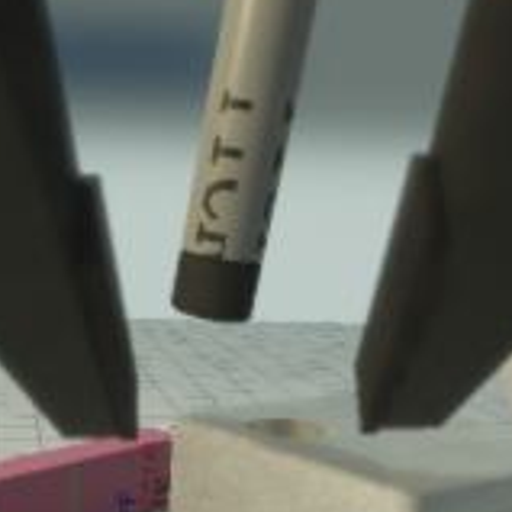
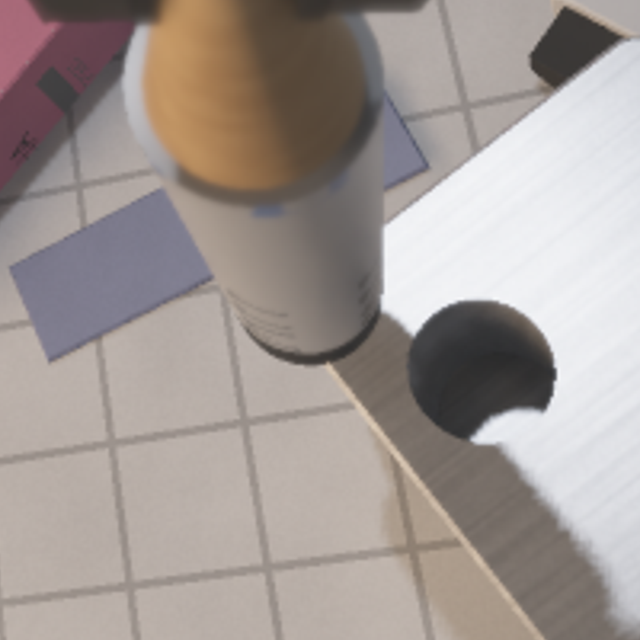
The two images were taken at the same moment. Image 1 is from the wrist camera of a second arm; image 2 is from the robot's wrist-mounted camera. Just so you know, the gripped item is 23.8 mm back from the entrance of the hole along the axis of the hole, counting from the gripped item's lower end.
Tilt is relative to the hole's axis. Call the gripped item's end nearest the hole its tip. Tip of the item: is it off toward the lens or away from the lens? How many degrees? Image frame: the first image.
Away from the lens, 2.6°

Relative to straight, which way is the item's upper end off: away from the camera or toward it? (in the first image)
Its upper end is off toward the camera.

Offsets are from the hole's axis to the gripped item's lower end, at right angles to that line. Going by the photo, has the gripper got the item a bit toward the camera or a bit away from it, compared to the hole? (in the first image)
A bit away from the camera, 4 mm.

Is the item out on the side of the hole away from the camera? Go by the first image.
Yes
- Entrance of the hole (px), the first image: (289, 428)
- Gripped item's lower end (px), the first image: (209, 314)
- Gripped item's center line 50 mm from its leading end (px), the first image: (256, 81)
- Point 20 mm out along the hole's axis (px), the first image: (296, 338)
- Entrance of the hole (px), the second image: (480, 369)
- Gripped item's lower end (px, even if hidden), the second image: (307, 292)
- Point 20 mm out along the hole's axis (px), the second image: (466, 341)
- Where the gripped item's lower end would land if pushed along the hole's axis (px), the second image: (337, 328)
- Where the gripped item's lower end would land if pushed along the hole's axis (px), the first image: (203, 418)
